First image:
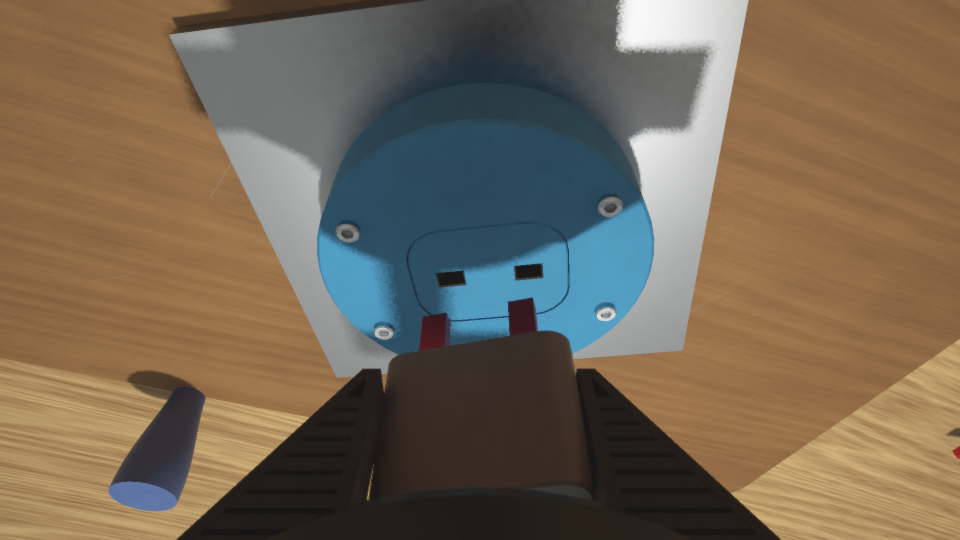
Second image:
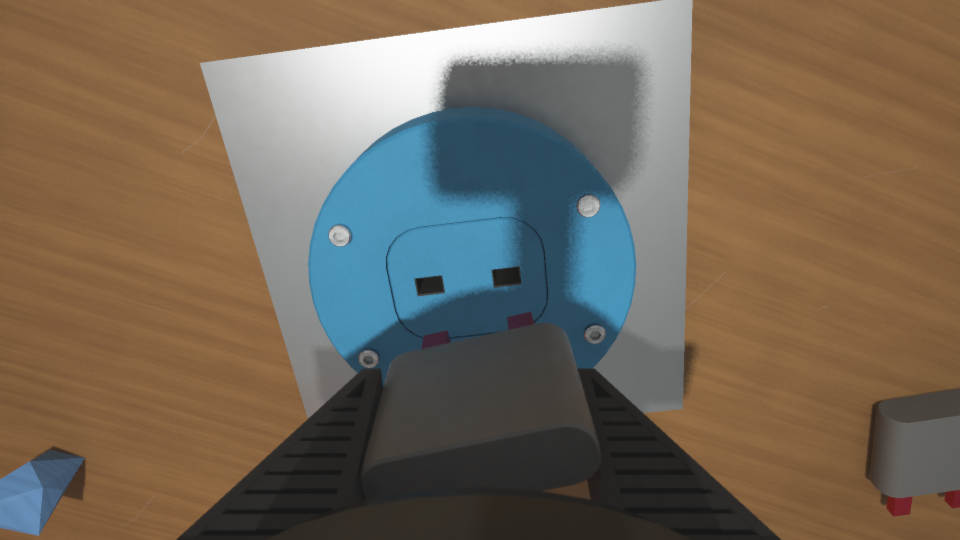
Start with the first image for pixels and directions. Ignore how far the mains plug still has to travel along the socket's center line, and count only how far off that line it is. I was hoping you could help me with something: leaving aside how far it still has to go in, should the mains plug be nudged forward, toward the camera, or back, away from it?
back
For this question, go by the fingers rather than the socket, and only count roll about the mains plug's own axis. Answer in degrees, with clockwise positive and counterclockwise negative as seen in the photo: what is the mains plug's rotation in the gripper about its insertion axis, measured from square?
-14°
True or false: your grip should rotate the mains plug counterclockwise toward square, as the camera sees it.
False
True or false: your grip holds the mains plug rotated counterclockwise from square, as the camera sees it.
True
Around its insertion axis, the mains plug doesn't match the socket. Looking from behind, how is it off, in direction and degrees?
Counter-clockwise by 7°
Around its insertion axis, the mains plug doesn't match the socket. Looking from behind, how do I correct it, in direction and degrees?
Clockwise by 7°
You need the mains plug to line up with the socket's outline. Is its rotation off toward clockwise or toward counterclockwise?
It's off toward counterclockwise.
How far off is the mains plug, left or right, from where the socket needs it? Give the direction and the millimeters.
3.0 mm left
